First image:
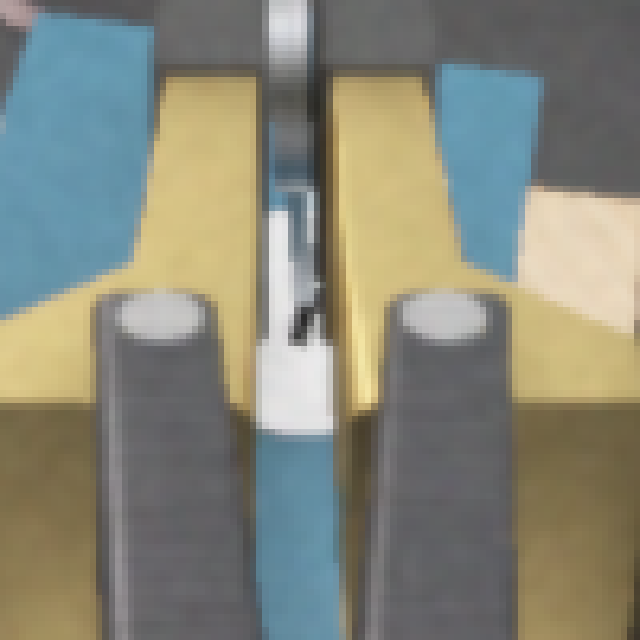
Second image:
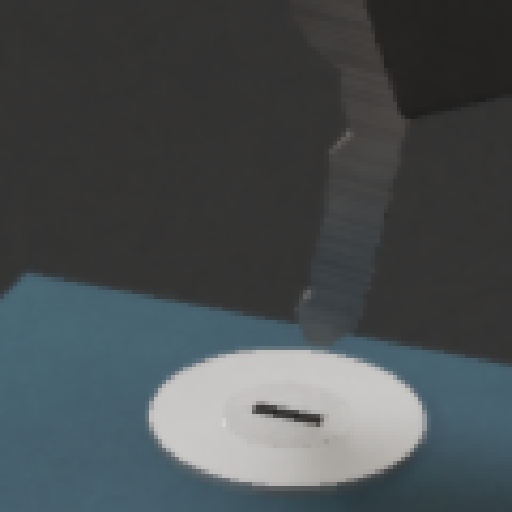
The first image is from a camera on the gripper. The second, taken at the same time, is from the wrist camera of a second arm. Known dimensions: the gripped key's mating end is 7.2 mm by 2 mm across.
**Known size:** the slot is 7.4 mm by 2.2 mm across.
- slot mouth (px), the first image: (303, 317)
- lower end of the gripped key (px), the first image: (303, 286)
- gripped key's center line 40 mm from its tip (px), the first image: (290, 55)
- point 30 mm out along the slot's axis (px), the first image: (307, 117)
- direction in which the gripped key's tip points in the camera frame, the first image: [0.04, 0.55, 0.84]
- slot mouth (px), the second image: (287, 414)
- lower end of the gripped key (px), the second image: (317, 340)
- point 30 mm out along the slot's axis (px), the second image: (294, 133)
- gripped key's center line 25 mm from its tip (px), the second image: (369, 110)
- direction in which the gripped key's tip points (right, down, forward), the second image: [-0.21, 0.75, 0.63]
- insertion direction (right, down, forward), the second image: [-0.04, 0.81, 0.59]
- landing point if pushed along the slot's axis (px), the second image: (315, 418)
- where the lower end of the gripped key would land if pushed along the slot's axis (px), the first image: (302, 340)
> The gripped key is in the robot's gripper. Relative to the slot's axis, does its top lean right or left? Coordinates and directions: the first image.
left
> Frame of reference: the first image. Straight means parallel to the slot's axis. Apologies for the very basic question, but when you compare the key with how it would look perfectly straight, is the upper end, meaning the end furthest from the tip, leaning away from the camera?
No
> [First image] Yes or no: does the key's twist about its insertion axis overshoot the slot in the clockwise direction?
No
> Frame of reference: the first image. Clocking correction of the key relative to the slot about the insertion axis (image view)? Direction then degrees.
CW 10 deg
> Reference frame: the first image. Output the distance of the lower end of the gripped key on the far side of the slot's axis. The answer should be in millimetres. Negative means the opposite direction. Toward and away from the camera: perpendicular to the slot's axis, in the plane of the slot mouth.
-2.8
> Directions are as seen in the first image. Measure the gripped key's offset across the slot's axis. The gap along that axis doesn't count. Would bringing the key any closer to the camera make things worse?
Yes
